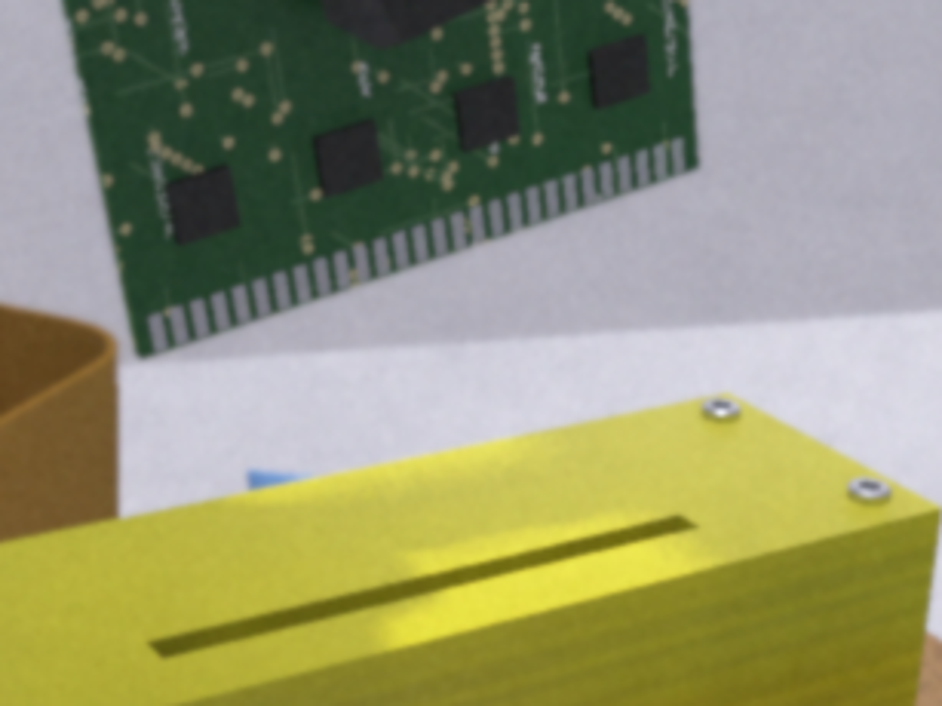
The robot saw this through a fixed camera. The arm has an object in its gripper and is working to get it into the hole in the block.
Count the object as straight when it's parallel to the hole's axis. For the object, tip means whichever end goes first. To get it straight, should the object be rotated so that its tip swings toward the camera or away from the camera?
Toward the camera

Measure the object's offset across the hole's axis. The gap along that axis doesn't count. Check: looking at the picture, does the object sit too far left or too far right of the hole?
Too far left

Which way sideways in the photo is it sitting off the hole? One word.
left

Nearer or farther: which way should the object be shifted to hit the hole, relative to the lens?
Nearer

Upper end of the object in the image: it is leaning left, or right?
left

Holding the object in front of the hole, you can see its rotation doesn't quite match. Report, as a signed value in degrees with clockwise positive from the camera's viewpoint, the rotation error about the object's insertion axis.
+5 degrees

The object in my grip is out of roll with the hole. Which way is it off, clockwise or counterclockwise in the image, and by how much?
Clockwise, by 5°.
